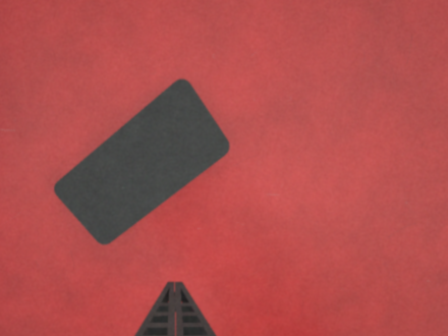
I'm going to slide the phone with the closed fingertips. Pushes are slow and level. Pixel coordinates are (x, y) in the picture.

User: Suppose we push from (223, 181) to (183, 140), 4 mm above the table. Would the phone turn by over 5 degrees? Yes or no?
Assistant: Yes
